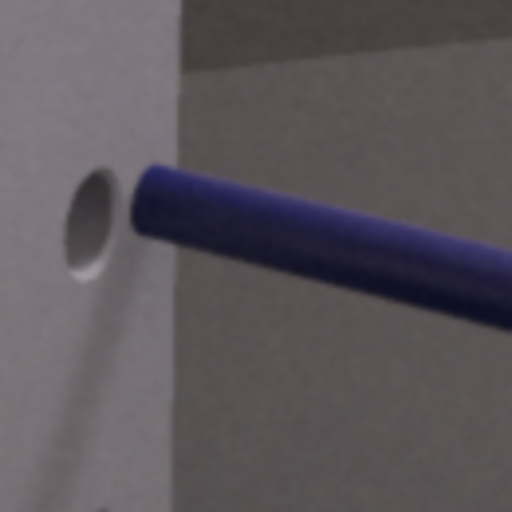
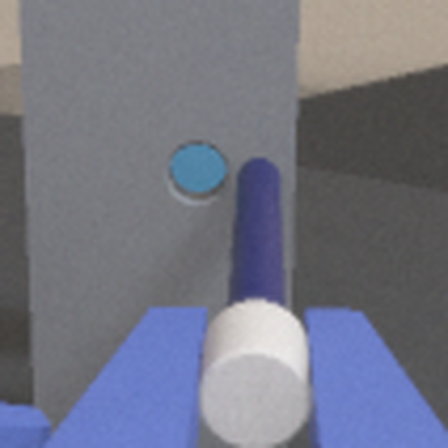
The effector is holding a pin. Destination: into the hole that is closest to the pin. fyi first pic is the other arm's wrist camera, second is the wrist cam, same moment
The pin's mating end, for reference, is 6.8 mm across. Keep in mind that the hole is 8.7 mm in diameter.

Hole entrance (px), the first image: (94, 224)
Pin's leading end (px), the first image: (149, 200)
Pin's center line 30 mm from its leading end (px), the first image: (458, 278)
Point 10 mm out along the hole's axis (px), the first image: (196, 245)
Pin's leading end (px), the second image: (258, 179)
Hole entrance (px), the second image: (197, 173)
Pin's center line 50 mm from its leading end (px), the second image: (256, 299)
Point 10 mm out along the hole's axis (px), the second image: (196, 190)
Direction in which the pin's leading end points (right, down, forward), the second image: [0.01, -0.35, 0.94]
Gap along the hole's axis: 0.3 mm
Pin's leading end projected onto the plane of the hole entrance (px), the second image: (258, 179)
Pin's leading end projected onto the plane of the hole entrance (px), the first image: (146, 199)
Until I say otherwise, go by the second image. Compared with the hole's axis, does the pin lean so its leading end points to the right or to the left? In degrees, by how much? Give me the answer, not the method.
Right, 1°
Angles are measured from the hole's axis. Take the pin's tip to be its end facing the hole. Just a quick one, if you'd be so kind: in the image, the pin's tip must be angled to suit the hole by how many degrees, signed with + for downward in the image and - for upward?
+2°
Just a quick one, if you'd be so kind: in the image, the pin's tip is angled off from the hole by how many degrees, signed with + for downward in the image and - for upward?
-2°
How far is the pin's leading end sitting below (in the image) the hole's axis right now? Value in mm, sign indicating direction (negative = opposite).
0.8
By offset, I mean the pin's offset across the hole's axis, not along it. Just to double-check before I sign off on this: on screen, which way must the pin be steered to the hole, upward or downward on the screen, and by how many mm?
Upward, 0.8 mm
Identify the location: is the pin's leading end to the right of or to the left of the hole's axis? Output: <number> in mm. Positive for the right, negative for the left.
9.3
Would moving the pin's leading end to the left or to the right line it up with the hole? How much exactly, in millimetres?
Left, 9.3 mm
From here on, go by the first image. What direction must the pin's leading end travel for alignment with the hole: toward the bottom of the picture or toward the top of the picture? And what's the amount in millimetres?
Down, 3.0 mm
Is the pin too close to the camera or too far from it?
Too far
